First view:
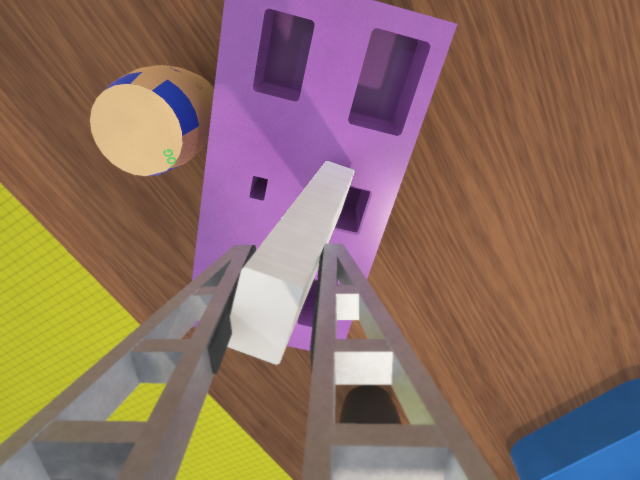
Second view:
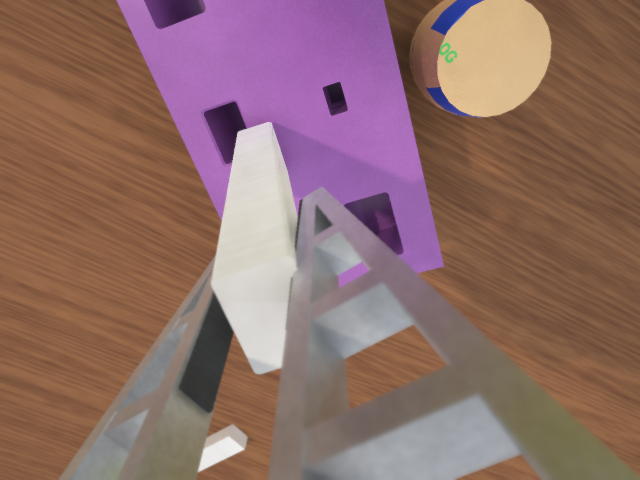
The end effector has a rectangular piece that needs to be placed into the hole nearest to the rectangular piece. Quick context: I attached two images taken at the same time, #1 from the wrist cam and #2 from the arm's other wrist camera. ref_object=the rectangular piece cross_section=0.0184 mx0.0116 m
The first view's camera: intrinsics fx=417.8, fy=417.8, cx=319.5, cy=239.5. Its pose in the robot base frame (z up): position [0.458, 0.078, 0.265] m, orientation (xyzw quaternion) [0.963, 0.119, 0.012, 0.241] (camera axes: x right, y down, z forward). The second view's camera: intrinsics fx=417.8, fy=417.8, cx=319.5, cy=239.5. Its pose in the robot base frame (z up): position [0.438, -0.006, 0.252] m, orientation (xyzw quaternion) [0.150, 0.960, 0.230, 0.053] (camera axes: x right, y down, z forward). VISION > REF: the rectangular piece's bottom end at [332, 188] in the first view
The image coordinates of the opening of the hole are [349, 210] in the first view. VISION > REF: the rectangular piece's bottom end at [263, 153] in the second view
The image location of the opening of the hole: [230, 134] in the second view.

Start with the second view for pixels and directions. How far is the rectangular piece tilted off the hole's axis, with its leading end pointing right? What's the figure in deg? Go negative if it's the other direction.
-10
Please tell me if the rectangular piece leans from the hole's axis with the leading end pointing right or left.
Left
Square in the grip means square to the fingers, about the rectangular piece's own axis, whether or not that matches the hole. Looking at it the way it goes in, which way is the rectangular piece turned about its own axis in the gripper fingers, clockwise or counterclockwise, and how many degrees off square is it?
19° clockwise
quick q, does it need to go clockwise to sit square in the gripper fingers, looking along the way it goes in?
no
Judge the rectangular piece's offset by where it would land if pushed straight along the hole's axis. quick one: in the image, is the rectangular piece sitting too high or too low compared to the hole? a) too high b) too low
b
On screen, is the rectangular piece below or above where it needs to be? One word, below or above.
below
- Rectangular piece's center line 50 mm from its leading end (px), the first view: [305, 238]
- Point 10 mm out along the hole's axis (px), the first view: [350, 221]
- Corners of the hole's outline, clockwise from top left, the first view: [341, 185], [370, 192], [357, 233], [329, 227]
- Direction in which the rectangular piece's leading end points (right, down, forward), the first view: [0.18, -0.38, 0.91]
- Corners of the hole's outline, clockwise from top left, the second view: [202, 112], [235, 101], [257, 155], [225, 165]
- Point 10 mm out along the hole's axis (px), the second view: [222, 142]
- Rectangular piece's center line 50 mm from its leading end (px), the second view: [266, 213]
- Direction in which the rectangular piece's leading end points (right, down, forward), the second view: [-0.13, -0.45, 0.88]
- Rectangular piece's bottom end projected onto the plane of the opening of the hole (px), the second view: [264, 150]
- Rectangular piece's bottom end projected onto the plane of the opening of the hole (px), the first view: [333, 184]
